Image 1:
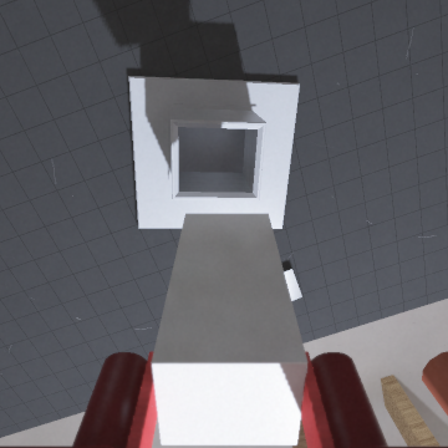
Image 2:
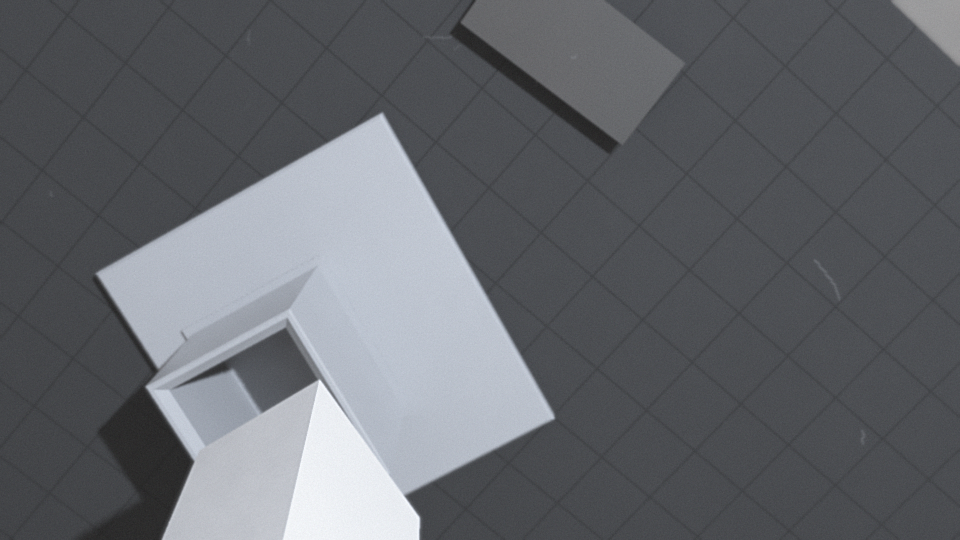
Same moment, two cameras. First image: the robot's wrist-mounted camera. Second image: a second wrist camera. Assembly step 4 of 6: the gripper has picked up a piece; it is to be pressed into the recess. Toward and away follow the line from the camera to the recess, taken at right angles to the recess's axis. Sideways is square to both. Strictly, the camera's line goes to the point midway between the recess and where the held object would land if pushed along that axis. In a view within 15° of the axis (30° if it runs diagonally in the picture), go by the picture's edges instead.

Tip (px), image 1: [226, 243]
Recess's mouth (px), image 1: [217, 162]
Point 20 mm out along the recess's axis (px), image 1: [221, 174]
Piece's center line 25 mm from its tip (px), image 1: [227, 274]
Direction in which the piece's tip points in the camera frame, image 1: [0.00, -0.50, 0.86]
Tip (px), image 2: [311, 484]
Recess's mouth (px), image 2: [268, 431]
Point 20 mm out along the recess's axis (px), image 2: [249, 470]
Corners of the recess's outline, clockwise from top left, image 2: [166, 393], [283, 329], [369, 469], [254, 529]
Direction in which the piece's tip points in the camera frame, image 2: [-0.05, -0.31, 0.95]
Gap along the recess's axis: 47.3 mm
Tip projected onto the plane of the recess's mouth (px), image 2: [345, 389]
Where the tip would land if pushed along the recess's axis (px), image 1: [216, 202]
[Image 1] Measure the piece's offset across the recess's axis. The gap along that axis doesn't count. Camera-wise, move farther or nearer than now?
Nearer
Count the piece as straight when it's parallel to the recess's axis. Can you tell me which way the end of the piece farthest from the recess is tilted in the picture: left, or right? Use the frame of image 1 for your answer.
Left
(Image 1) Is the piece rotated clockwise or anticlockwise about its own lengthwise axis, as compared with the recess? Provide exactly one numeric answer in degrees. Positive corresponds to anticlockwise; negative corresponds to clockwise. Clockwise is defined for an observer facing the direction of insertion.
+3
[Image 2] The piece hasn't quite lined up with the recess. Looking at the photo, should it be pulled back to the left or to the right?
It should be pulled back to the left.
